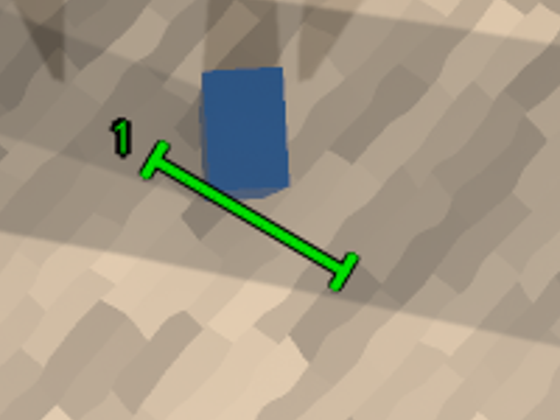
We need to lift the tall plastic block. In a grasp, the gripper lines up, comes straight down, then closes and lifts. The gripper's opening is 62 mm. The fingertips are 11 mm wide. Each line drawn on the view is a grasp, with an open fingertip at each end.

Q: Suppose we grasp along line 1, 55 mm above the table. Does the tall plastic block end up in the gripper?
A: No
